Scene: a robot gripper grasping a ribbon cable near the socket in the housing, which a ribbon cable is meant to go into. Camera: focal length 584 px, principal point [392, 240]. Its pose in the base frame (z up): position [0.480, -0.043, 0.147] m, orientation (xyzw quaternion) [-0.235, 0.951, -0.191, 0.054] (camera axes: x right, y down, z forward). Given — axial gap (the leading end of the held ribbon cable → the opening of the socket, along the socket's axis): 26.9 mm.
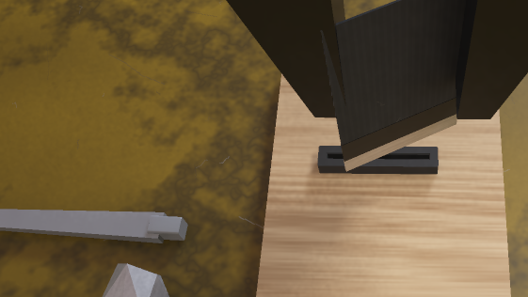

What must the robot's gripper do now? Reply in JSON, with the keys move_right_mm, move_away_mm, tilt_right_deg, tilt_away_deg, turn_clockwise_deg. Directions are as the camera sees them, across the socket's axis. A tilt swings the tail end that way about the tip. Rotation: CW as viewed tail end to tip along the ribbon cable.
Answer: {"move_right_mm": -5.8, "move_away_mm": 14.1, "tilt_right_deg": 0, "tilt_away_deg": -1, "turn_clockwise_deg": 27}
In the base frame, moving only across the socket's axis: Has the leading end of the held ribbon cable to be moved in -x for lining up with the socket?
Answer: no
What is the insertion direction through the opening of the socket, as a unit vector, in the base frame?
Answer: [0.00, 0.00, -1.00]
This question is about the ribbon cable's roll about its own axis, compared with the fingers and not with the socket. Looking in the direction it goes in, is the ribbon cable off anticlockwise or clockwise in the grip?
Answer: anticlockwise
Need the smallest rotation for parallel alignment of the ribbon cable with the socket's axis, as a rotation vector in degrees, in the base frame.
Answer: [-1, -1, 0]
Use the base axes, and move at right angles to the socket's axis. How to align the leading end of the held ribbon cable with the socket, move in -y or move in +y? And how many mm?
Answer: 9.3 mm -y
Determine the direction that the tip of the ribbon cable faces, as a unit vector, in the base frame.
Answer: [-0.01, 0.01, -1.00]
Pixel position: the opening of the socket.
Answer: [378, 156]
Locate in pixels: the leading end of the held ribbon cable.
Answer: [401, 146]
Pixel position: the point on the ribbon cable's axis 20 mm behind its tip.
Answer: [401, 87]
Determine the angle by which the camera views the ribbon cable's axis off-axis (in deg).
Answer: 33
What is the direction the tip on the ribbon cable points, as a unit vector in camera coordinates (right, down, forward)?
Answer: [0.02, 0.40, 0.92]
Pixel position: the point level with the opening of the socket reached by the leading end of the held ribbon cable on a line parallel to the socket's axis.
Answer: [401, 201]
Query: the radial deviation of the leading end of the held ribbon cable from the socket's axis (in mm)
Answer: 15.2
